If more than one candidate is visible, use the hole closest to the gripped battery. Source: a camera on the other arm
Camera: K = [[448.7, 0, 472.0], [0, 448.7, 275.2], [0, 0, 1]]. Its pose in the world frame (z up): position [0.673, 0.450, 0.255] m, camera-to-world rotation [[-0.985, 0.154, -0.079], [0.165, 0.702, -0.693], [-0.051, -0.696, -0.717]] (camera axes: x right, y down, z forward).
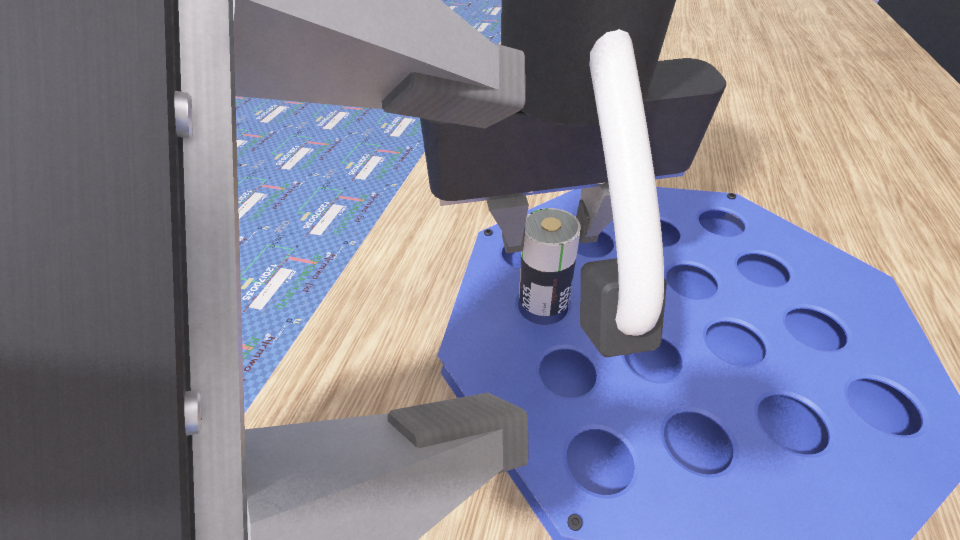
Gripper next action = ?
It's lined up and straight, so slide it straight in.
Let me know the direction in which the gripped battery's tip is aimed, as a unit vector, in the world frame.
[0.00, 0.00, -1.00]
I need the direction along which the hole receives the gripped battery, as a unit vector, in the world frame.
[0.00, 0.00, -1.00]
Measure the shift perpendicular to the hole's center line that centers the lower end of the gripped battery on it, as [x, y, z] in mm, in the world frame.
[0.2, 0.0, 0.0]
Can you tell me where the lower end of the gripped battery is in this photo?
[544, 297]
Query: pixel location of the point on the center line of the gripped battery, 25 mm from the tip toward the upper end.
[546, 270]
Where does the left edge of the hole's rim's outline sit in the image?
[518, 301]
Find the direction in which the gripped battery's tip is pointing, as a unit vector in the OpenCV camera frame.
[0.05, 0.70, 0.72]
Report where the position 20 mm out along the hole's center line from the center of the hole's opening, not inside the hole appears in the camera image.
[545, 283]
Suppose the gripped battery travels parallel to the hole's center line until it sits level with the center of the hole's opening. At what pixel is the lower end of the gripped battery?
[543, 303]
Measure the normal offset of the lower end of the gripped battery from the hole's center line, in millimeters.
0
